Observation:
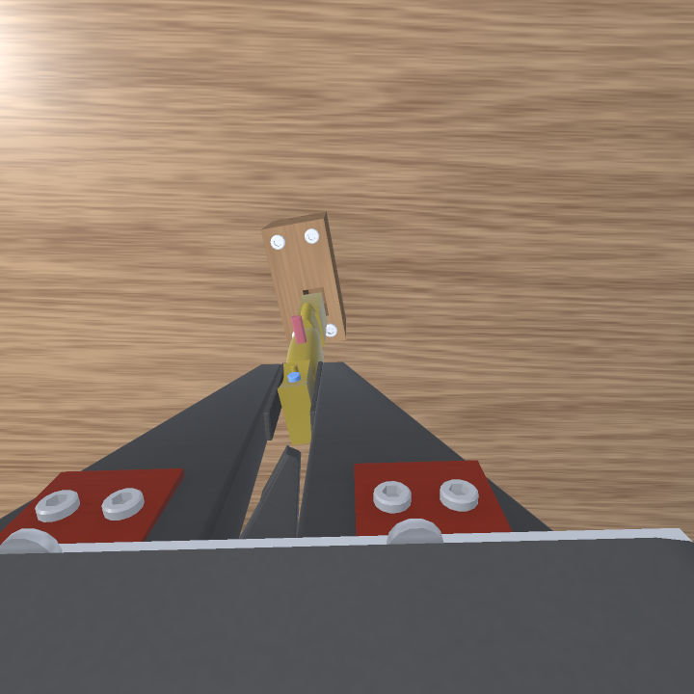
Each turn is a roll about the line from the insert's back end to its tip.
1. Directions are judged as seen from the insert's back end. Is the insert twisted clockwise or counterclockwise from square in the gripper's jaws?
Counterclockwise

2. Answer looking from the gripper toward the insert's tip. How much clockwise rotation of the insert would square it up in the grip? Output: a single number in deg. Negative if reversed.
7

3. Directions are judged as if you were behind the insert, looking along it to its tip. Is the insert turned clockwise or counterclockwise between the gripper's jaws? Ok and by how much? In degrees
7° counterclockwise

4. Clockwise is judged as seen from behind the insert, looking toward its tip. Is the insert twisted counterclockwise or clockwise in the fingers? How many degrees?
7° counterclockwise
